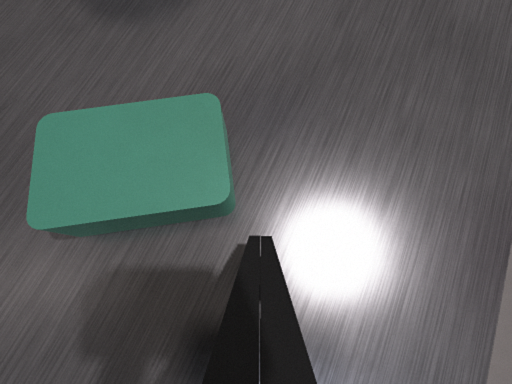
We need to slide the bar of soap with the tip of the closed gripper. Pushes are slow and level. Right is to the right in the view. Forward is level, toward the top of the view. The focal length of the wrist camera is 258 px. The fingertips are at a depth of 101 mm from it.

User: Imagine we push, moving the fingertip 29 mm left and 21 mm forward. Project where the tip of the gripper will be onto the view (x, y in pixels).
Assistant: (189, 199)

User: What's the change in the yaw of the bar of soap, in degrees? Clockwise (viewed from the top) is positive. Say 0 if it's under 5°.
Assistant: -11

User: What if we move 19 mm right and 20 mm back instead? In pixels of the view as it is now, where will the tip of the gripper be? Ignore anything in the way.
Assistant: (312, 306)
